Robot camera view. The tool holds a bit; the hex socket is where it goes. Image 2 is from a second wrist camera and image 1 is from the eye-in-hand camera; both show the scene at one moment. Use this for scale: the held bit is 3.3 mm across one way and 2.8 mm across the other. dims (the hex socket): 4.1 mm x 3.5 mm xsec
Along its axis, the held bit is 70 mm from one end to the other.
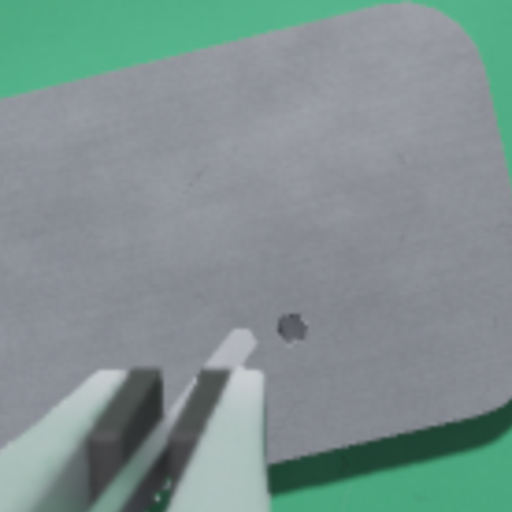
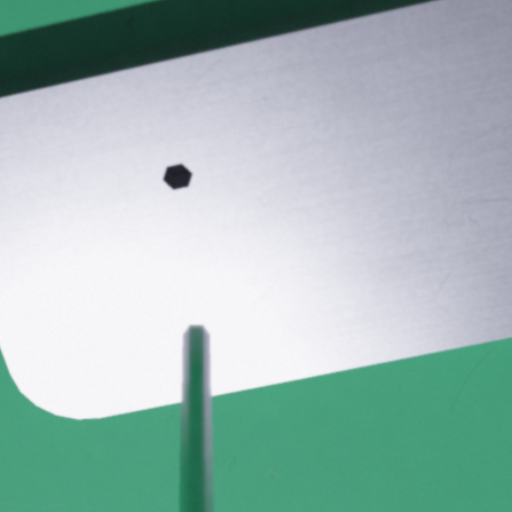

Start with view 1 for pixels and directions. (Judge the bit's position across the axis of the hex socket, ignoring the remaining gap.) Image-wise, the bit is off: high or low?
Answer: High
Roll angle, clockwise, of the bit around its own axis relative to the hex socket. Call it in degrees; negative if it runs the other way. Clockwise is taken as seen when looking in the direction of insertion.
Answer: 13
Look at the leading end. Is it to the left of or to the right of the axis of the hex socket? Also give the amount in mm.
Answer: Left, 2.4 mm
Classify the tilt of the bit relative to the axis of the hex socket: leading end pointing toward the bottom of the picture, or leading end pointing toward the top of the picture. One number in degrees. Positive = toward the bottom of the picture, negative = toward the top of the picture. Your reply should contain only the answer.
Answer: 0
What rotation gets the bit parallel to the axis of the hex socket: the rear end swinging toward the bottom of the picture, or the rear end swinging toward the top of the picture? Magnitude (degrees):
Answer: 0 degrees
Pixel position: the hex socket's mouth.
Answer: (292, 329)
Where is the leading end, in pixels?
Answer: (241, 342)
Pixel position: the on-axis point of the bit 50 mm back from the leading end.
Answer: (158, 459)
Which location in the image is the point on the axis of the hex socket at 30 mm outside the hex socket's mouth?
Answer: (266, 376)
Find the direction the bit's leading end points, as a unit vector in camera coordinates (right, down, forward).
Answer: [0.00, -0.20, 0.98]
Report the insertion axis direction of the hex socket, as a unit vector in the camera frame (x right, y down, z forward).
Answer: [0.00, -0.20, 0.98]
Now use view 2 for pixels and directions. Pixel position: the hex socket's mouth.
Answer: (177, 176)
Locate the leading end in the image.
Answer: (196, 333)
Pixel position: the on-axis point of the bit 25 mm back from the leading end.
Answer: (196, 476)
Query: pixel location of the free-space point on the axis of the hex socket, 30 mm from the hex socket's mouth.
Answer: (175, 296)
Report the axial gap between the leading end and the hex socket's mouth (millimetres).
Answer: 31.7 mm
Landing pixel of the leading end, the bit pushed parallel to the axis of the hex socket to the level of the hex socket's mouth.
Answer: (195, 202)
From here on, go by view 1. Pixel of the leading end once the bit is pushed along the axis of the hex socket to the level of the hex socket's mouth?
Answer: (272, 298)
